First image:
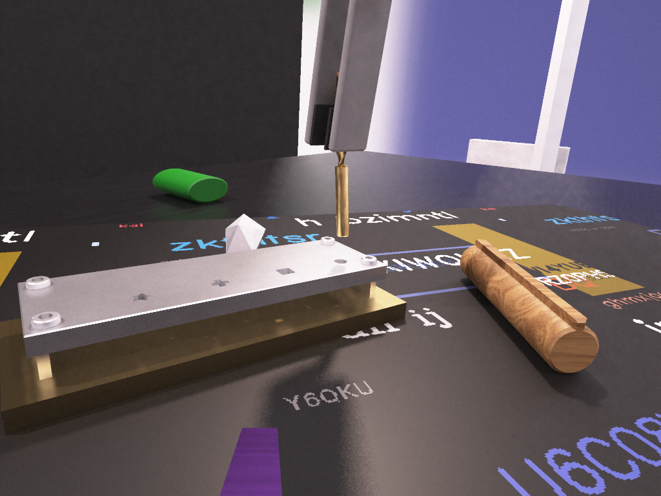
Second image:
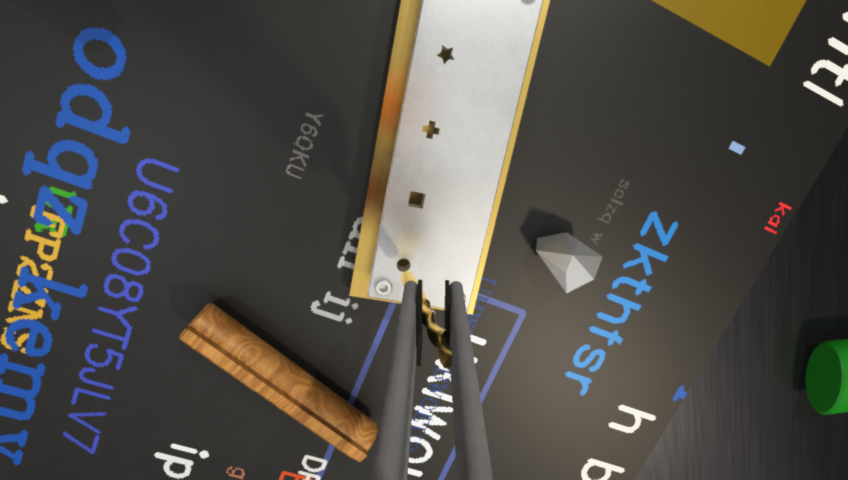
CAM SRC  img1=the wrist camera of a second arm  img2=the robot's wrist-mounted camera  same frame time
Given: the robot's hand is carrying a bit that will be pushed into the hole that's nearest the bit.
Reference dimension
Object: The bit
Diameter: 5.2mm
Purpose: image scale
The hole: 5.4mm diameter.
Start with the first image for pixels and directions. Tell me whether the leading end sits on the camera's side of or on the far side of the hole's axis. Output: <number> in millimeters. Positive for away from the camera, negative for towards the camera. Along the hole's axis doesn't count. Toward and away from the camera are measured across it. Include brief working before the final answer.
The first image: leading end at (343, 235), hole at (340, 261)
The second image: leading end at (407, 277), hole at (403, 265)
Let g be the gap along the axis, d the offset away from the first image's camera, and s the offset to the right in the first image
s ≈ 0.2 mm
In the first image it looks 10.4 mm out along the axis: 0.94 g + 0.33 d = 10.4
In the second image it looks 4.5 mm out along the axis: 0.31 g + 0.8 d + 0.51 s = 4.5
Solving: g = 10.6 mm, d = 1.4 mm
Answer: 1.4

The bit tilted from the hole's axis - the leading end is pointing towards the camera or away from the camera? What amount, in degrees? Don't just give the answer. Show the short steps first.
If it were straight, the bit would be seen about 74° from end-on
It's seen about 78° from end-on
Its back end leans 78 - 74 = 4° away from the camera, so its leading end points towards the camera
Answer: 4° towards

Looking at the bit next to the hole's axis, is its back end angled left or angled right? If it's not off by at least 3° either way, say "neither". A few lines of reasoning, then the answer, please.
Leading end at (343, 235)
30 mm back along its center line: (341, 161)
If it were straight, that would be at (348, 161)
The difference has a component of 6.9 px left
At about 2.56 px/mm, that's 6.9 / 2.56 = 2.7 mm
Its back end leans asin(2.7 / 30) = 5° that way, so its leading end points right
Answer: Left

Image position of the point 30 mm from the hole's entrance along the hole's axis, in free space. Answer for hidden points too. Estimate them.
(345, 189)

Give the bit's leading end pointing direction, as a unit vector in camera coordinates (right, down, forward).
[0.03, 0.97, 0.23]

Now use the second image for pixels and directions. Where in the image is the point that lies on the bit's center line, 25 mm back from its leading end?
(420, 302)

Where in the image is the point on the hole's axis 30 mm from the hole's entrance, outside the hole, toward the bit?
(408, 293)

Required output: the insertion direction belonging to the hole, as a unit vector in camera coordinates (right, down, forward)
[-0.11, -0.27, 0.96]

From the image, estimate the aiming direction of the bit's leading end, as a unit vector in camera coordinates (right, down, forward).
[-0.23, -0.26, 0.94]

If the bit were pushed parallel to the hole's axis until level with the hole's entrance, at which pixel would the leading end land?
(405, 268)

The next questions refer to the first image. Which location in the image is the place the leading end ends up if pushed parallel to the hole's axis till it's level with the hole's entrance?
(341, 260)
